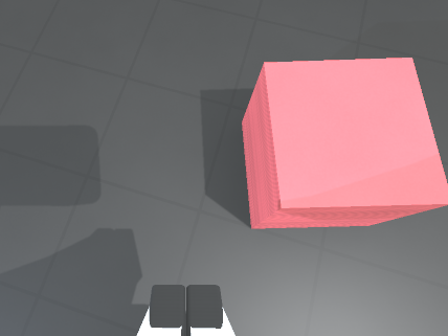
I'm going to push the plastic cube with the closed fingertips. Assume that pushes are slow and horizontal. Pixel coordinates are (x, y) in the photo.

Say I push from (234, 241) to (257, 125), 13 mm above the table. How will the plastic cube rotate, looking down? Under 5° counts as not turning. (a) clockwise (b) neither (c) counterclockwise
a
